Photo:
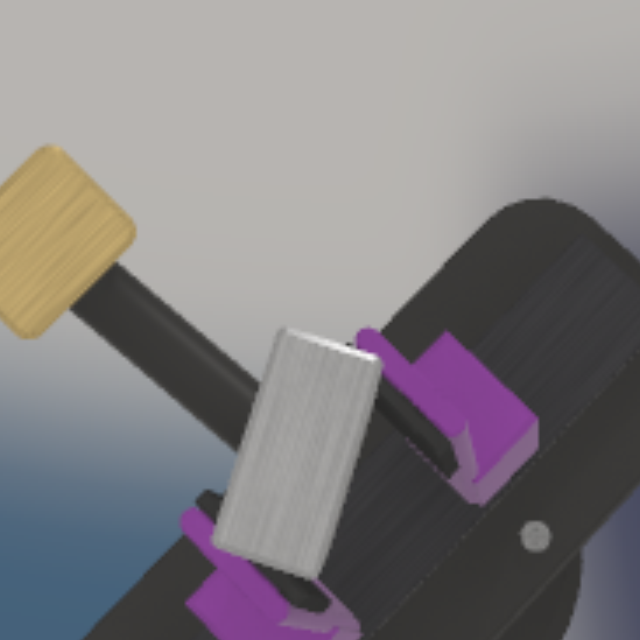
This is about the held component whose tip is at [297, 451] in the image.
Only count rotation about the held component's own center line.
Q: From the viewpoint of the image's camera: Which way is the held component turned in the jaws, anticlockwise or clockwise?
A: Anticlockwise
